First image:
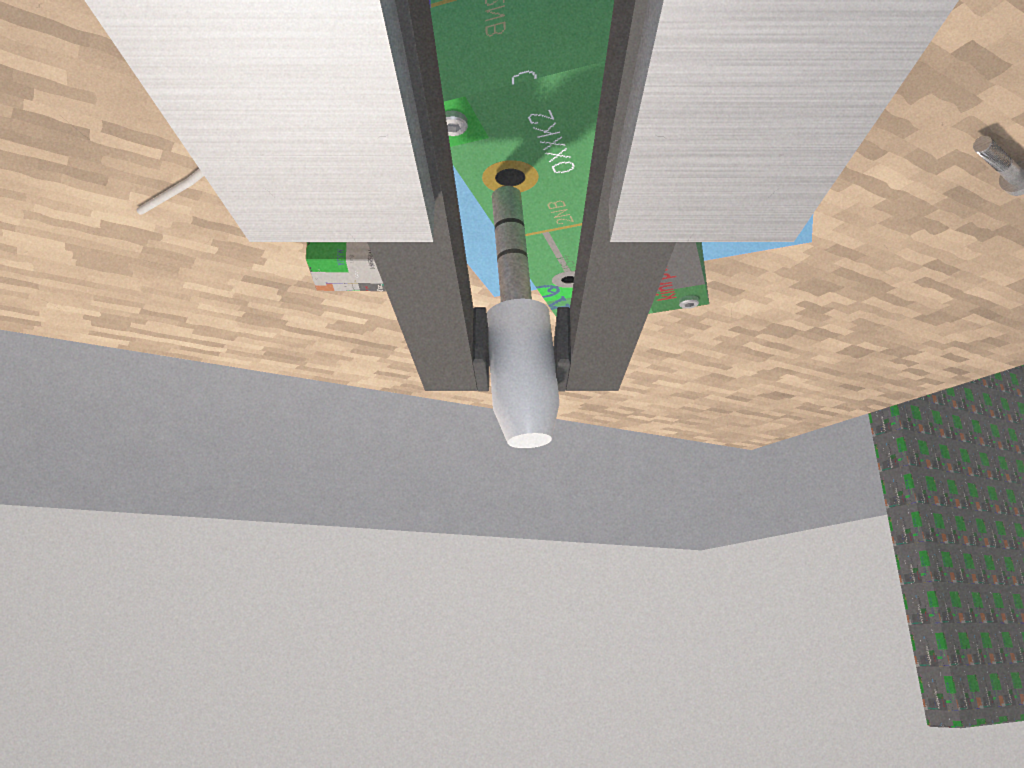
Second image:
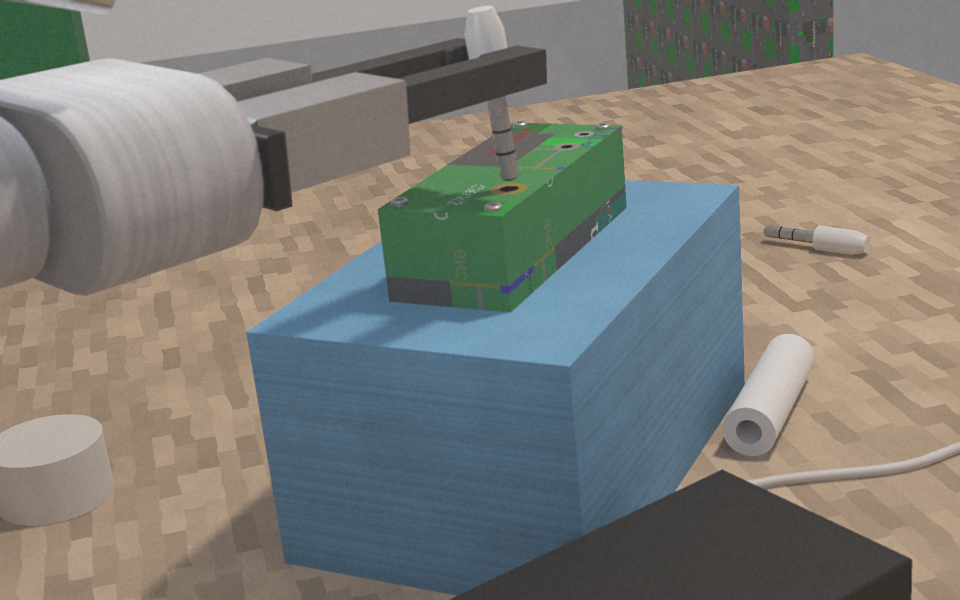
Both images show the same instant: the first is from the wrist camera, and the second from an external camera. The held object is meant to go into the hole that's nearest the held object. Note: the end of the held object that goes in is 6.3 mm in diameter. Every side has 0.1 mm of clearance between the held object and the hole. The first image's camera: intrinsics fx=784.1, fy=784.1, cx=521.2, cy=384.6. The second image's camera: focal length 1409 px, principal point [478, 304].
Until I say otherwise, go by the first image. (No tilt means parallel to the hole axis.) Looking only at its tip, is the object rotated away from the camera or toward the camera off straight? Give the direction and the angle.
Away from the camera, 3°
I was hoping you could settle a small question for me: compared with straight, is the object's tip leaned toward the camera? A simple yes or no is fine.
No
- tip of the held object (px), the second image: [510, 178]
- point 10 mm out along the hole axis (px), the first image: [511, 217]
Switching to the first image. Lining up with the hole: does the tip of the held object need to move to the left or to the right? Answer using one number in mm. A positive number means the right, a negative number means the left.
1.0
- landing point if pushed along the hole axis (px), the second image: [511, 189]
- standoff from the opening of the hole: 3.6 mm
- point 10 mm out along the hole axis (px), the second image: [506, 159]
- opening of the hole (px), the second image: [508, 188]
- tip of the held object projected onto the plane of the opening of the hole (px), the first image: [505, 177]
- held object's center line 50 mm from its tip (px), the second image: [484, 30]
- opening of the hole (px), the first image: [510, 177]
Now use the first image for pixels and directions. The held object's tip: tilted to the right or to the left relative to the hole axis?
left
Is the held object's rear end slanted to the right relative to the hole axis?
yes
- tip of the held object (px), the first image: [506, 191]
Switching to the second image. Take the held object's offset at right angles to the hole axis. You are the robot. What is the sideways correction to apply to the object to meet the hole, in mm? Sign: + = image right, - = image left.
-0.7 mm
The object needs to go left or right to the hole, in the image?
Left
